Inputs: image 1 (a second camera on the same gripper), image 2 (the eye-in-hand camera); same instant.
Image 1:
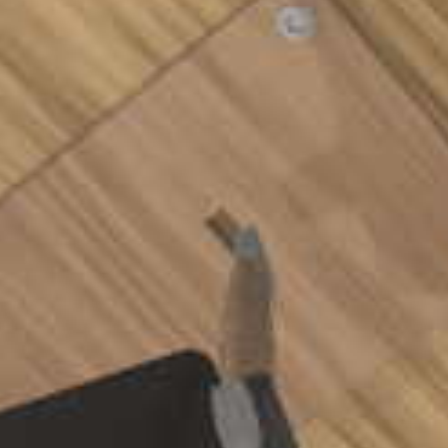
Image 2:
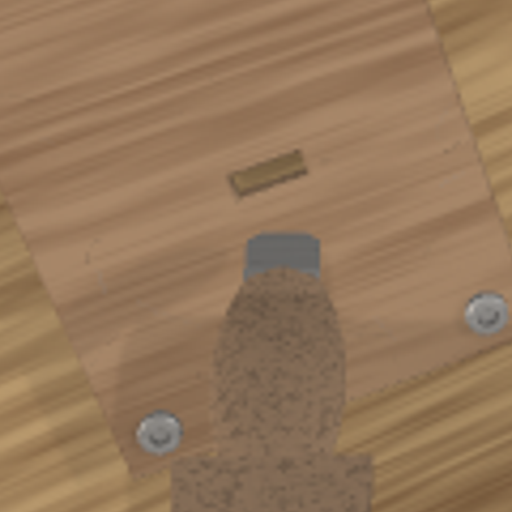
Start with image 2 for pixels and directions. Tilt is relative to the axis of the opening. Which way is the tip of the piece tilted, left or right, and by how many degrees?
Right, 3 degrees
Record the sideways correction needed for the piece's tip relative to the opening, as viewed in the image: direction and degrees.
Left, 3°
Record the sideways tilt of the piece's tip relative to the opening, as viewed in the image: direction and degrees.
Right, 3°
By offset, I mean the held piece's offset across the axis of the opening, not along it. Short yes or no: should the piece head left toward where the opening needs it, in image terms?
Yes
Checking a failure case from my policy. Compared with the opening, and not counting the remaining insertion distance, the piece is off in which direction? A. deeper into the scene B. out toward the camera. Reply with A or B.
A
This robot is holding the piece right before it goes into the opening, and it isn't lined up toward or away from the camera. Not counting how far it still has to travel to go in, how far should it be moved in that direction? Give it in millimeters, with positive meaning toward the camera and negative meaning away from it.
+4.2 mm
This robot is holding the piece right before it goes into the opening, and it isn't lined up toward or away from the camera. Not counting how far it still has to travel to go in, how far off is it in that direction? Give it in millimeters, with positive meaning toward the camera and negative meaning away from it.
-4.2 mm
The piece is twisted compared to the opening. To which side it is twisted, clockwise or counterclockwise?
Clockwise
